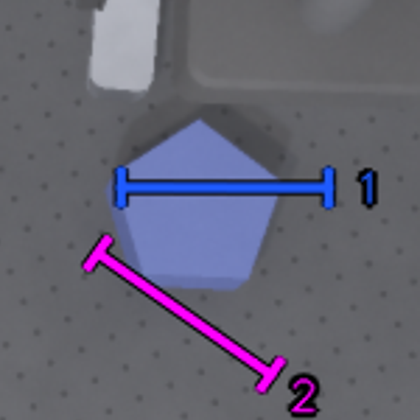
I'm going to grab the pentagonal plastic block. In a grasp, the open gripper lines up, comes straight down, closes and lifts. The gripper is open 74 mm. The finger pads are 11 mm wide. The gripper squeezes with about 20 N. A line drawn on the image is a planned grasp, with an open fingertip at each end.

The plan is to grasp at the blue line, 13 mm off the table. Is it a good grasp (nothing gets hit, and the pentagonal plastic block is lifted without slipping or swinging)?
No
